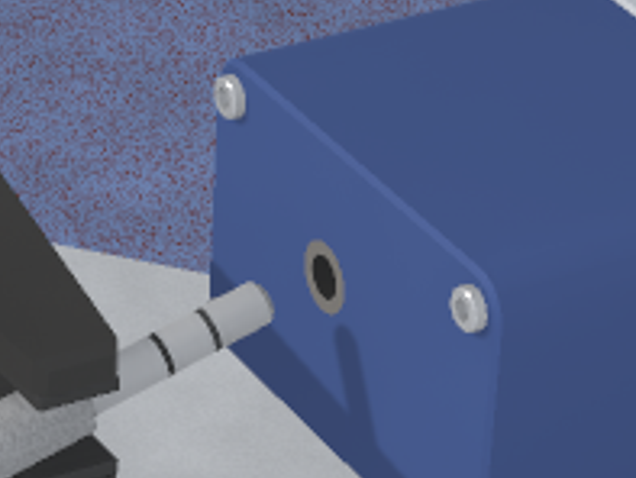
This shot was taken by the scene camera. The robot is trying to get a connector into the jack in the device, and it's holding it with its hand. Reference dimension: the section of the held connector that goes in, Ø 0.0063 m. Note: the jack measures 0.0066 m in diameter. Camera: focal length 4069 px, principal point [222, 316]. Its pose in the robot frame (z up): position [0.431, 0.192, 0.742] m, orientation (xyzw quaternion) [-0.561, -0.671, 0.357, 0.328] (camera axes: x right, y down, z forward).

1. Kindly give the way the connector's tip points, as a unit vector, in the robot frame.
[-0.60, 0.75, 0.27]

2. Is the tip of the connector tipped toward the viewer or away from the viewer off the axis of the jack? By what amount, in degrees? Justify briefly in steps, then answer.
If it were straight, the connector would be seen about 63° from end-on
It's seen about 73° from end-on
Its back end leans 73 - 63 = 10° away from the viewer, so its tip points toward the viewer
Answer: toward, 10°

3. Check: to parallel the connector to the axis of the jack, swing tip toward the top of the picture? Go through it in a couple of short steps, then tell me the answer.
Tip at [265, 298]
30 mm back along its center line: [78, 399]
If it were straight, that would be at [72, 350]
The difference has a component of 48.4 px toward the bottom of the picture
At about 7.42 px/mm, that's 48.4 / 7.42 = 6.5 mm
Its back end leans asin(6.5 / 30) = 13° that way, so its tip points toward the top of the picture
Answer: no

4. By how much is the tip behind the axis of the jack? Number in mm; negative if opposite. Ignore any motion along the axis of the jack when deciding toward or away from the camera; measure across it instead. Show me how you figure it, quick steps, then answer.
Tip at [265, 298], jack at [324, 277]
Gap along the axis ≈ 10.3 mm
Pushed straight in, it lands at [329, 281]
Its miss has a component of 3.4 px toward the viewer
Scale that way ≈ 3.33 px/mm
Offset = 3.4 / 3.33 = 1.0 mm
Answer: -1.0

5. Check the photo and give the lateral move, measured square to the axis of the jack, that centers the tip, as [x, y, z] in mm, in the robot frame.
[-1.0, -0.8, 0.0]
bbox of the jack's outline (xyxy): [312, 254, 336, 299]
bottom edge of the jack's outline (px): [330, 299]
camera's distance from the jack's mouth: 56.5 cm
